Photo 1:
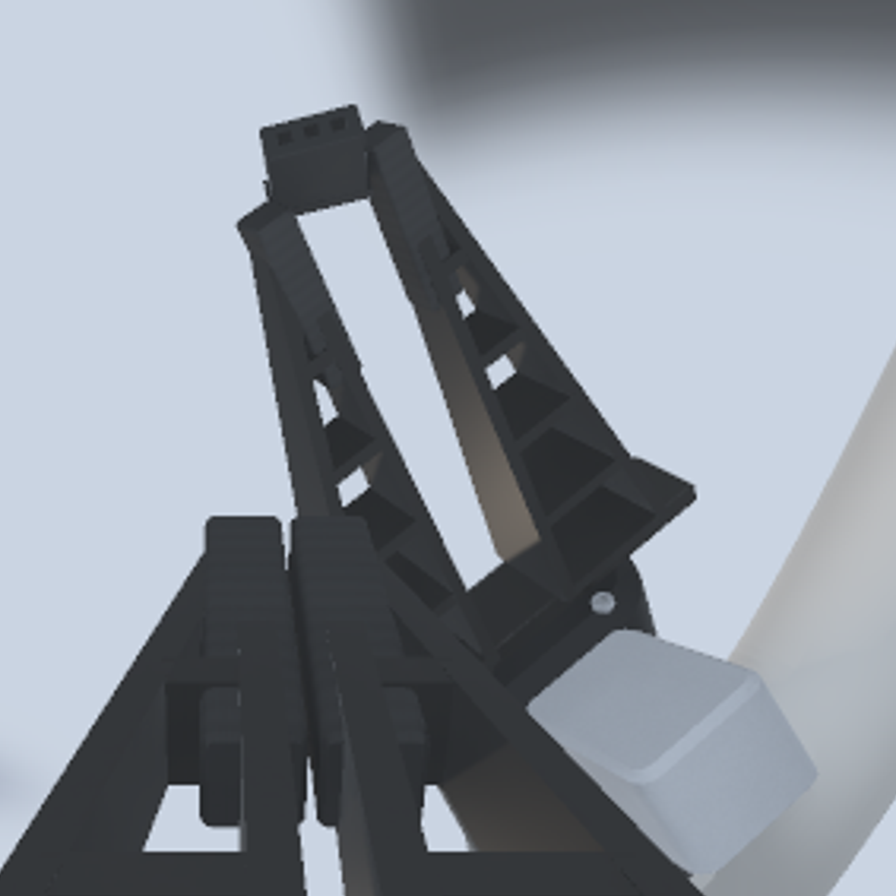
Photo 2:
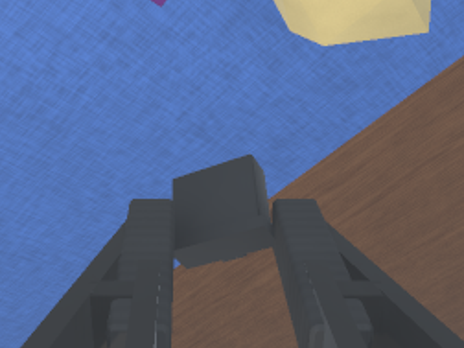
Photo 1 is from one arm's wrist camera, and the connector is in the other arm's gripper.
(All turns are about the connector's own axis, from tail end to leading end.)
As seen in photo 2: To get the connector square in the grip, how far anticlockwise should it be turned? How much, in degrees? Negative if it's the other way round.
-27

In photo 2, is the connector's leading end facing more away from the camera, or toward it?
Away

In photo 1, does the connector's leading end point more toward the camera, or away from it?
Toward
